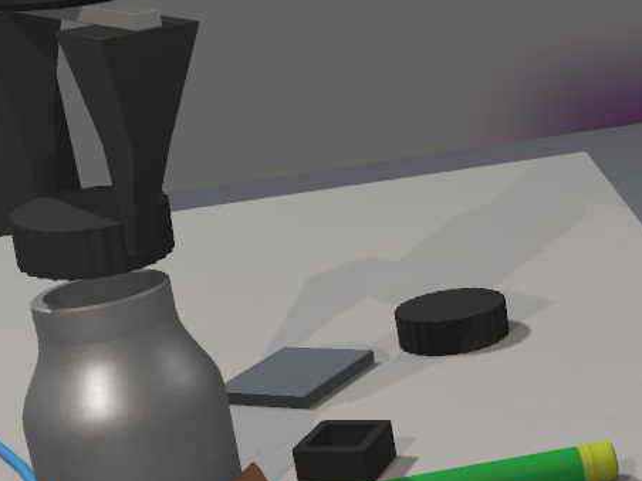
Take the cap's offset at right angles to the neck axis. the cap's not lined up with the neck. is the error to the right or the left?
to the right
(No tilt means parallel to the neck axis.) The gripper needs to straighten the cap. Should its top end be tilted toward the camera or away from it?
away
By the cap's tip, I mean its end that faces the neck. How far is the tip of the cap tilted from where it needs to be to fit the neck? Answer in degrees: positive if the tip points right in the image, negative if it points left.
-3°
